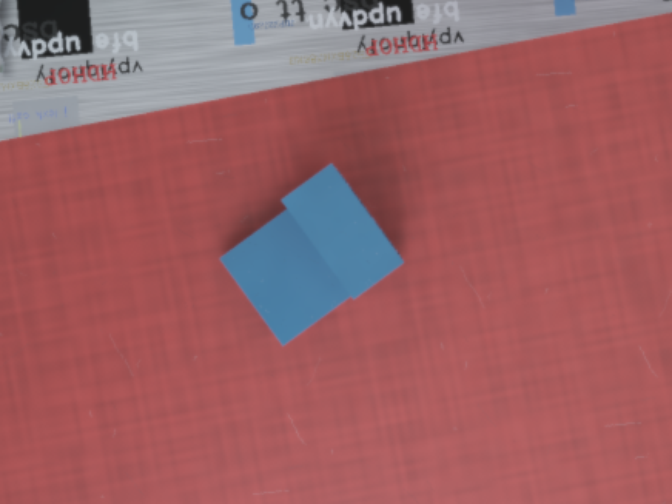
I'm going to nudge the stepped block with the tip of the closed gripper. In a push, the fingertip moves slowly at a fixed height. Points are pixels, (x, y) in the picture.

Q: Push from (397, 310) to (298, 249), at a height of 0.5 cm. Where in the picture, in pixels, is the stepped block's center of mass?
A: (331, 242)

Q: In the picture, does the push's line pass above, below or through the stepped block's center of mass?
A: Below it

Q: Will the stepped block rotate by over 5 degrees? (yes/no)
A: yes
